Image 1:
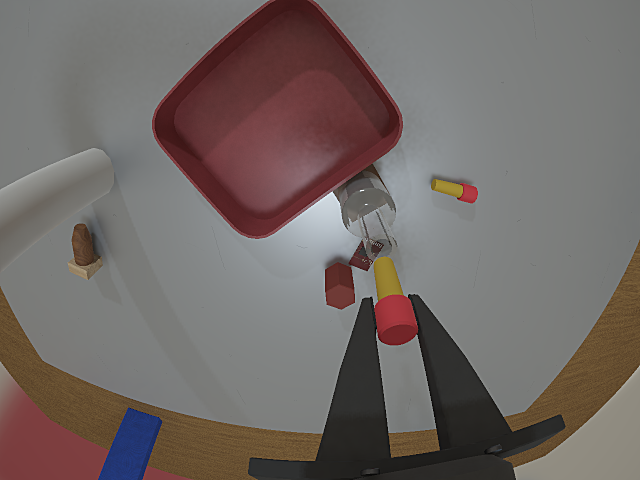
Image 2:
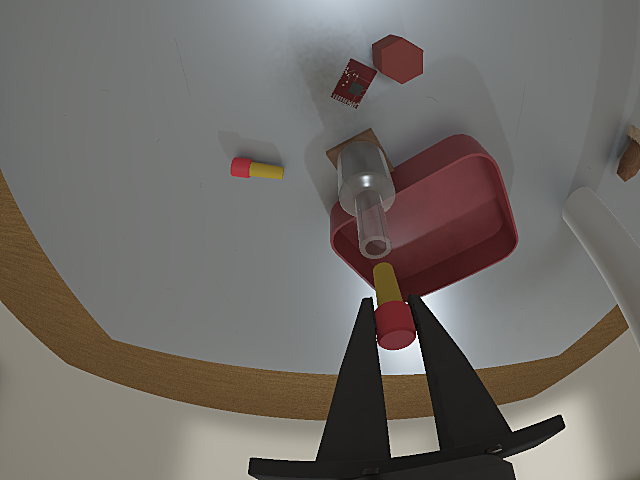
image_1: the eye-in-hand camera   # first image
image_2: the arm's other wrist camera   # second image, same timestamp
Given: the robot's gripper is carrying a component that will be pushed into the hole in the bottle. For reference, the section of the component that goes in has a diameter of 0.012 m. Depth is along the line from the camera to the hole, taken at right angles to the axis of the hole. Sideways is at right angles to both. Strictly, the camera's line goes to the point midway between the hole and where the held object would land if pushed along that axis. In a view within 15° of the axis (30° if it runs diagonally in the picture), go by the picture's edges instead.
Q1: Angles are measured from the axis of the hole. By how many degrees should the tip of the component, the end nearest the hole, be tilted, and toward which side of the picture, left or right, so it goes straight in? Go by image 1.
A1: 3.3° to the left

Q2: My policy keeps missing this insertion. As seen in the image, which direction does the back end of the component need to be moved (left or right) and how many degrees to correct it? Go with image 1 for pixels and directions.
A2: Right, 3.3 degrees

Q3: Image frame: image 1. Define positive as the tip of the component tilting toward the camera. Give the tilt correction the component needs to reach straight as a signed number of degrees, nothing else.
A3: -7.1

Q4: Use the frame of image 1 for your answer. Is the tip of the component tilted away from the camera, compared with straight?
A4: No
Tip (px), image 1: (383, 264)
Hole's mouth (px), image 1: (381, 248)
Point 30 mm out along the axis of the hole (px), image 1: (392, 279)
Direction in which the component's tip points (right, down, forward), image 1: [0.01, -0.57, 0.82]
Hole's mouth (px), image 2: (375, 247)
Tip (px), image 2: (382, 270)
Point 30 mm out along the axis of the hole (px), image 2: (382, 290)
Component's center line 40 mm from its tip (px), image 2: (395, 331)
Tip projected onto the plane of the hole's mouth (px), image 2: (379, 247)
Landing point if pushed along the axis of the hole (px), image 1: (378, 248)

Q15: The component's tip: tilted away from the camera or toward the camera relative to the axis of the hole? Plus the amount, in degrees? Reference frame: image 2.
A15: Away, 7.5°
